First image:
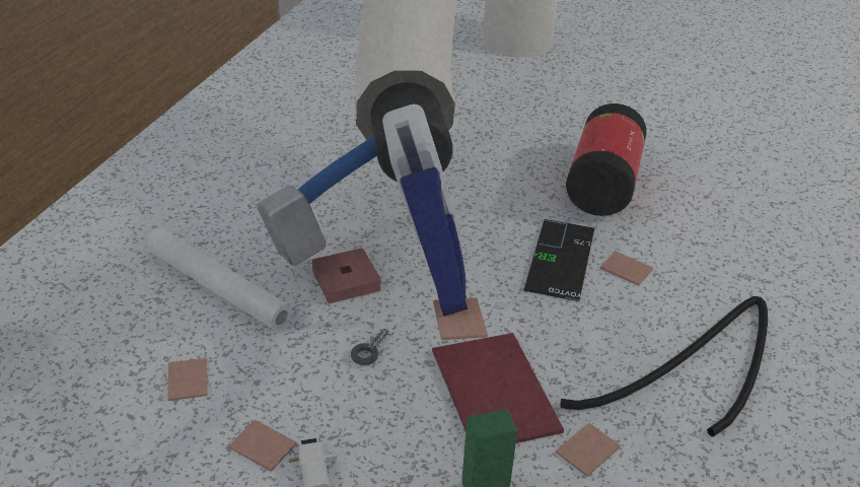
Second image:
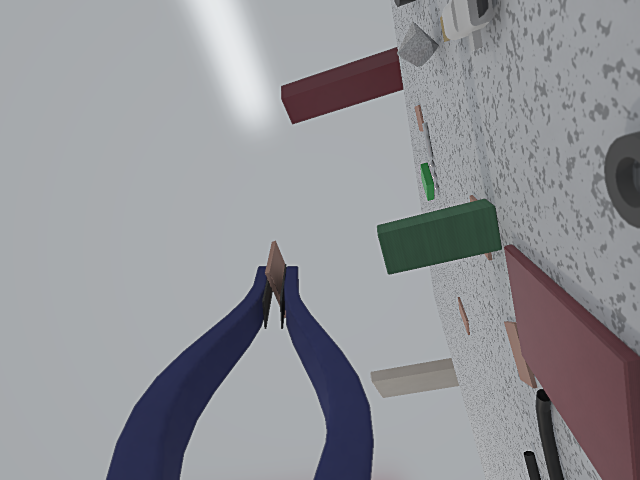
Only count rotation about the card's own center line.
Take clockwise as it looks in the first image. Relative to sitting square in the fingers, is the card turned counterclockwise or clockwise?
Clockwise
